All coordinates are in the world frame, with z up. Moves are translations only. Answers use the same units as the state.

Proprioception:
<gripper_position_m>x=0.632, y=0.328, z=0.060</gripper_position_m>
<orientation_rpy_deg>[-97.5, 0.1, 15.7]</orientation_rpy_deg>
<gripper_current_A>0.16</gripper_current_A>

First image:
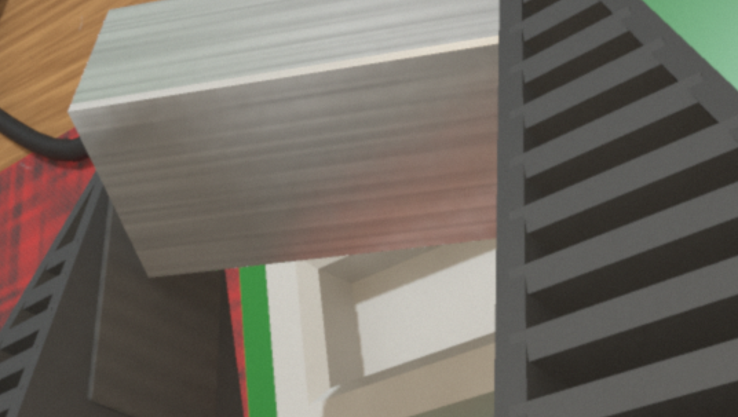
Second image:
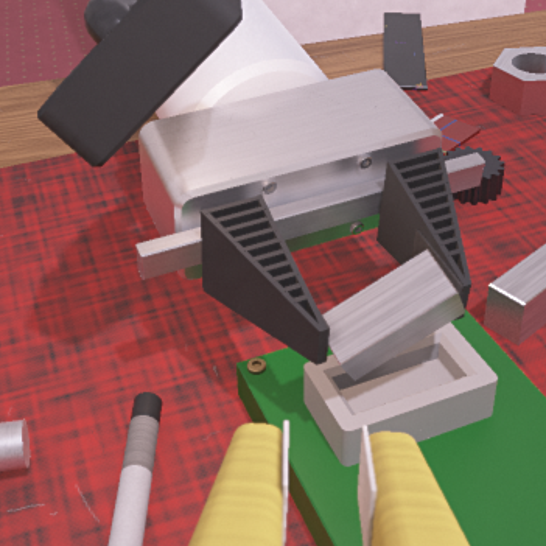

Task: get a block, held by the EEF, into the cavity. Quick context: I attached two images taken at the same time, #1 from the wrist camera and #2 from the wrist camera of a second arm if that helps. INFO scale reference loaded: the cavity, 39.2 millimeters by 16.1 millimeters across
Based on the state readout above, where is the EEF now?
x=0.632, y=0.328, z=0.060
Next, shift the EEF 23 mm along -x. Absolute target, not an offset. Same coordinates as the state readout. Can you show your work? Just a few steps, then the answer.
Now at x=0.632, y=0.328, z=0.060
Move by x=-0.023, y=0.000, z=0.000
x: 0.632 - 0.023 = 0.609
y: 0.328 + 0.000 = 0.328
z: 0.060 + 0.000 = 0.060
So: x=0.609, y=0.328, z=0.060
